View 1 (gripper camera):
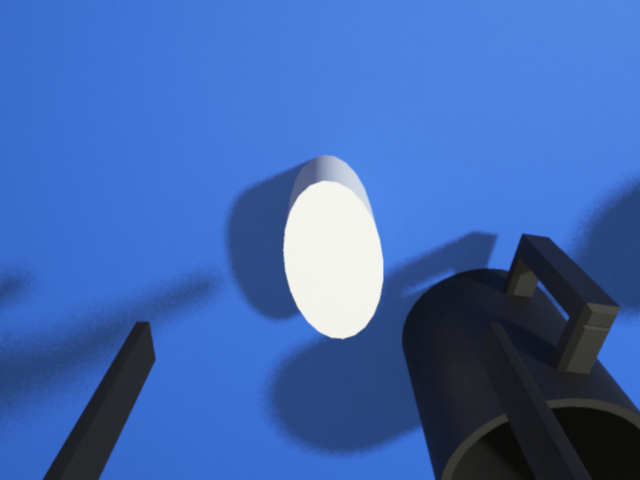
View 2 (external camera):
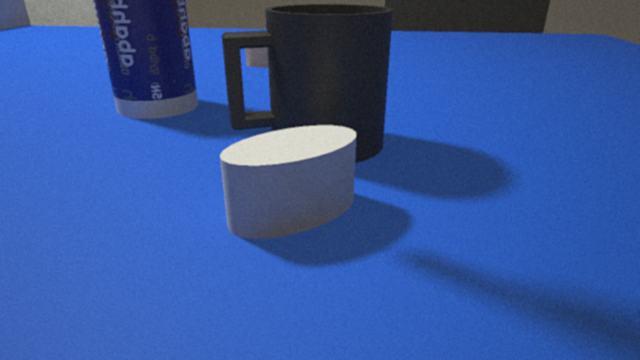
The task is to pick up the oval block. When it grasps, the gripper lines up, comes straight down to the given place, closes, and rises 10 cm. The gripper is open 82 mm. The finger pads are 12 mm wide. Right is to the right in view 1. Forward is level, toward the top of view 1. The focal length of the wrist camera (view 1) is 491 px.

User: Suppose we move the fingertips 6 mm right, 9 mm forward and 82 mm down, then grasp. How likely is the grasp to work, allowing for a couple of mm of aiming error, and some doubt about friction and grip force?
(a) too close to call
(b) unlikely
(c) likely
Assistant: a

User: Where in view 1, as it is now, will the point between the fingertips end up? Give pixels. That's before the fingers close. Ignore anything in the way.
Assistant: [334, 196]

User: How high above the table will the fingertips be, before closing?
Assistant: 31 mm
